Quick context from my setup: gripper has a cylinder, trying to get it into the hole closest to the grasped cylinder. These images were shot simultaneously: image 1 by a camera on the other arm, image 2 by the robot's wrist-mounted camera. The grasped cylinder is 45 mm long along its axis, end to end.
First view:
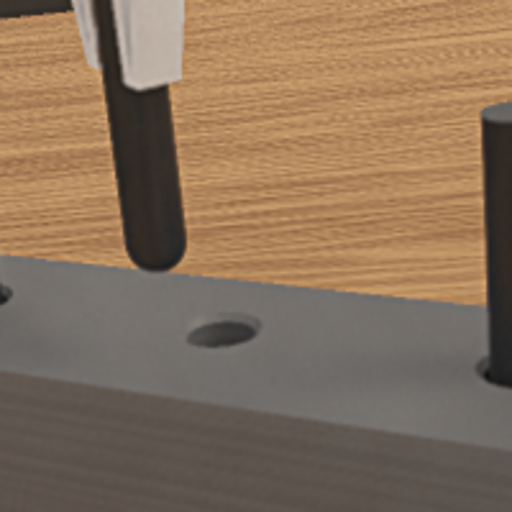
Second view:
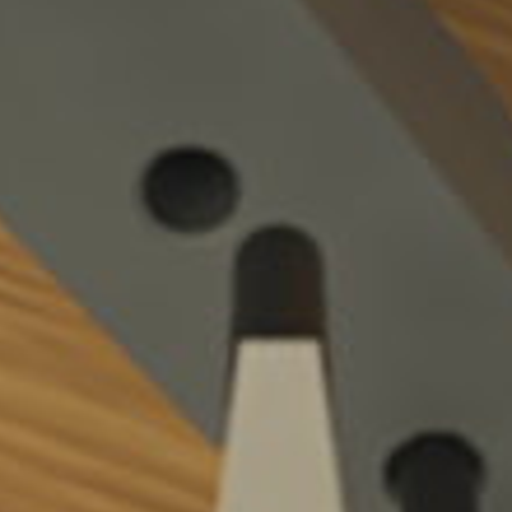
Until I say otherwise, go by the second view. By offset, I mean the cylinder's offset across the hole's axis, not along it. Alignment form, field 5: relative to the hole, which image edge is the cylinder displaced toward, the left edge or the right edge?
Right edge
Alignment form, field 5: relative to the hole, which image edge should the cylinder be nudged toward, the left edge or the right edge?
Left edge
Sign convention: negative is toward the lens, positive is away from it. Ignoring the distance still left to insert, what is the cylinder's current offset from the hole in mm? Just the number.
-1.4
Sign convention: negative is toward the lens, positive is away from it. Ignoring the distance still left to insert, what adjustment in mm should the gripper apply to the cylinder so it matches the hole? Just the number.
1.4
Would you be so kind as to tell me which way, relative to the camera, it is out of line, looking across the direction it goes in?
Toward the camera
